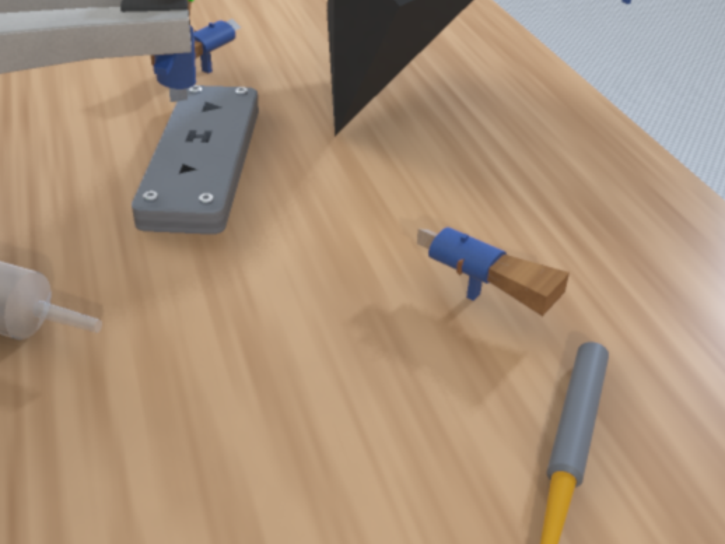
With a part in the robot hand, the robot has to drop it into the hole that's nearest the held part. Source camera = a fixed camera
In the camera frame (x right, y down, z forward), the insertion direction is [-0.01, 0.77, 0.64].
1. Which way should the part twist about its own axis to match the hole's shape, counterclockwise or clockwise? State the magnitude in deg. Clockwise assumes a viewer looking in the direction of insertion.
Unclear from this view: probably between 27 degrees clockwise and 10 degrees counterclockwise. I'd look again from closer, or from another side.
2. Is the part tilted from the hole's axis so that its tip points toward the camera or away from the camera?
away
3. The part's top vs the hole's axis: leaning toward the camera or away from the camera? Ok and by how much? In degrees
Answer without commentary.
12 degrees toward
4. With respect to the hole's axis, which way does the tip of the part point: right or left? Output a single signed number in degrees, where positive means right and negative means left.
-2
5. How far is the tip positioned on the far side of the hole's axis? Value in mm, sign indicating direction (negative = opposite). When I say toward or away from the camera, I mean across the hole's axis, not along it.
-1.3
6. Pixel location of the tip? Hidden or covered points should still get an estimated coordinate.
(177, 98)
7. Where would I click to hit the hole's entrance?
(186, 169)
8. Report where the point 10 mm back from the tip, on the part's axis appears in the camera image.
(175, 70)
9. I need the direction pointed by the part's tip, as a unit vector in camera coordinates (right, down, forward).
[-0.09, 0.63, 0.77]
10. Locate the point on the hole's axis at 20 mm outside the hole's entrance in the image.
(179, 111)
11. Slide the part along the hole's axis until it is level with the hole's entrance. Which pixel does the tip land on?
(186, 171)
